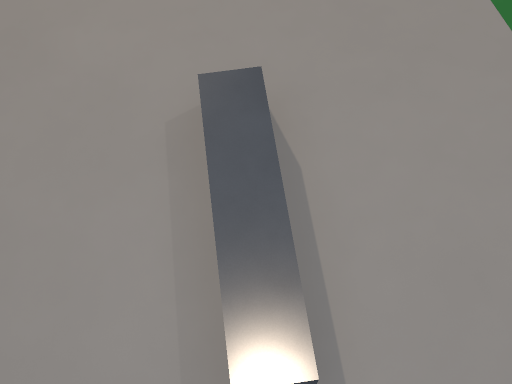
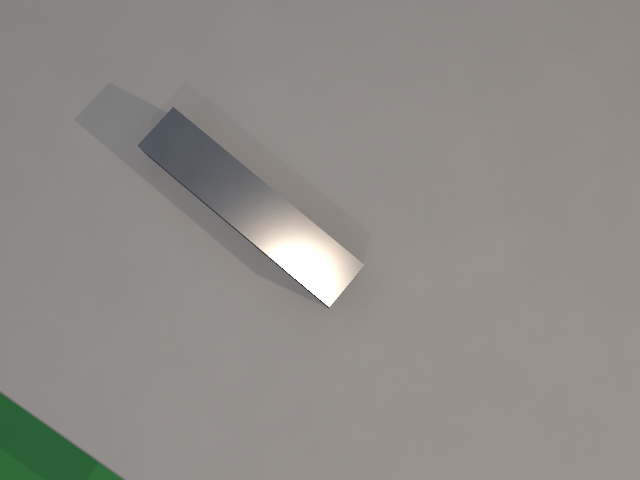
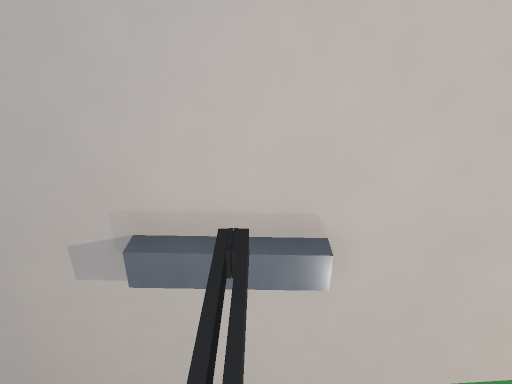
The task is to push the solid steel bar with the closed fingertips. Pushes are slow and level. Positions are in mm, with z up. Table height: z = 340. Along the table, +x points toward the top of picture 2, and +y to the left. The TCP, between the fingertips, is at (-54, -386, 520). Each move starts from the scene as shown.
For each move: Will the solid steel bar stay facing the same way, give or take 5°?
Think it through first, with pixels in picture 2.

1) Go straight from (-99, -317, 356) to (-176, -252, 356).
Center of mass: (251, 208)
Path: (291, 149) to (208, 244)
Looking along the push, its line passes 7 mm right of the center of mass.
Pushing on the right turns it counterclockwise.
Answer: No.

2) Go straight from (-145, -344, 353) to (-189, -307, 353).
Center of mass: (251, 208)
Path: (324, 206) to (277, 261)
Looking along the push, its line passes 44 mm left of the center of mass.
Pushing on the left turns it clockwise.
Answer: No.

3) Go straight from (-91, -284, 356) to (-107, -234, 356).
Center of mass: (251, 208)
Path: (250, 140) to (188, 160)
Looking along the push, its line passes 53 mm right of the center of mass.
Pushing on the right turns it counterclockwise.
Answer: No.

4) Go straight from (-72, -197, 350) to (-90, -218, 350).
Center of mass: (251, 208)
Path: (145, 120) to (170, 141)
The line of the push goes through the center of mass.
That leaves almost no lever to turn it.
Answer: Yes.

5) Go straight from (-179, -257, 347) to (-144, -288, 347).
Center of mass: (251, 208)
Path: (216, 250) to (255, 207)
The line of the push goes through the center of mass.
That leaves almost no lever to turn it.
Answer: Yes.

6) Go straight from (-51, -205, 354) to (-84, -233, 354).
Center of mass: (251, 208)
Path: (155, 94) to (187, 133)
The line of the push goes through the center of mass.
That leaves almost no lever to turn it.
Answer: Yes.

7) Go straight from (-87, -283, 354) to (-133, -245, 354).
Center of mass: (251, 208)
Path: (250, 135) to (201, 190)
Looking along the push, its line passes 40 mm right of the center of mass.
Pushing on the right turns it counterclockwise.
Answer: No.
